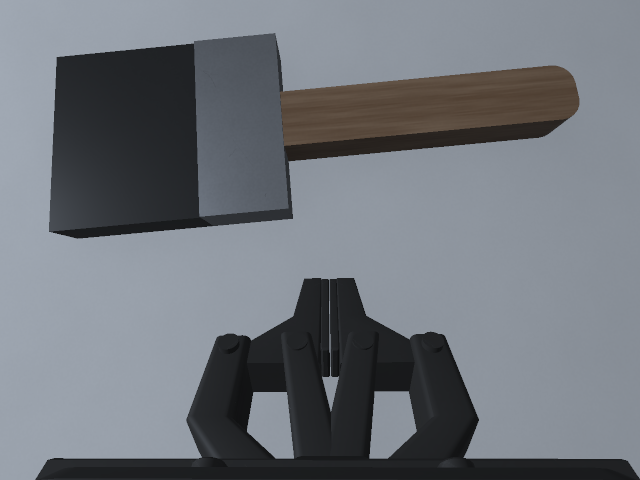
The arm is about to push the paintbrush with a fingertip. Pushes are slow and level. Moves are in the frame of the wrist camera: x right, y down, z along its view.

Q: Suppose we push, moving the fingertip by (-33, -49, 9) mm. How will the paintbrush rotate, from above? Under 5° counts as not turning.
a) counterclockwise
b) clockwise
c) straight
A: b

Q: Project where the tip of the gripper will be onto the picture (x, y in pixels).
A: (224, 132)

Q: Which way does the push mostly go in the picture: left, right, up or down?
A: up
